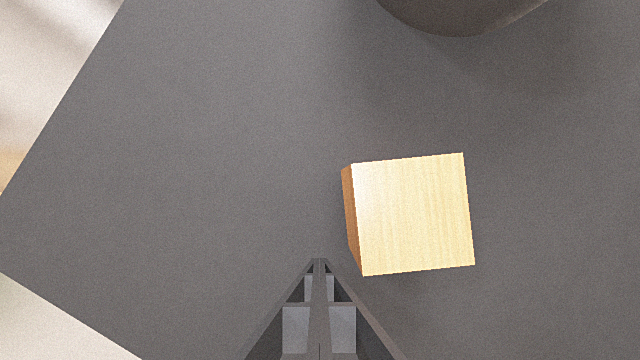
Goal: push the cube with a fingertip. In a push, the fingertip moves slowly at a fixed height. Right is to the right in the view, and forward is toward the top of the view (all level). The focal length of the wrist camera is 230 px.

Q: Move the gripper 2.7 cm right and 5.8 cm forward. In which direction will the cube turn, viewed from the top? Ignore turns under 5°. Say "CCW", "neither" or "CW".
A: CW
